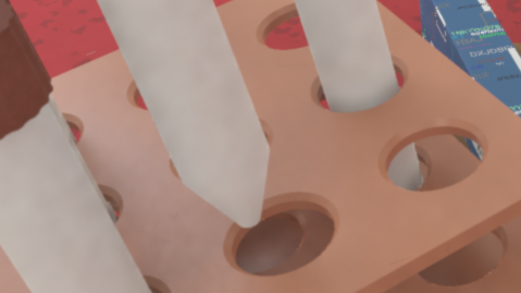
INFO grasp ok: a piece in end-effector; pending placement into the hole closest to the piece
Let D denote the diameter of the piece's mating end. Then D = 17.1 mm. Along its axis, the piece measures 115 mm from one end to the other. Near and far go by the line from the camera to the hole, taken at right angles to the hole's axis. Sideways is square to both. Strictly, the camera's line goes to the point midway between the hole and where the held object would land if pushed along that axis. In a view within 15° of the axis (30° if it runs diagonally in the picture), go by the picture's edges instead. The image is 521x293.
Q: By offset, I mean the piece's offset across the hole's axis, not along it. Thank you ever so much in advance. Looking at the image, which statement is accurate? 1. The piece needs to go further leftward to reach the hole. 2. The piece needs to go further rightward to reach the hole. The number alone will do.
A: 2
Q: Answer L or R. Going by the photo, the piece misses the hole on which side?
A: L
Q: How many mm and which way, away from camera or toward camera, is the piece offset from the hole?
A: 3.4 mm away from the camera.
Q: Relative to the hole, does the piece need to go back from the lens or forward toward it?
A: Forward toward the lens, 3.4 mm.
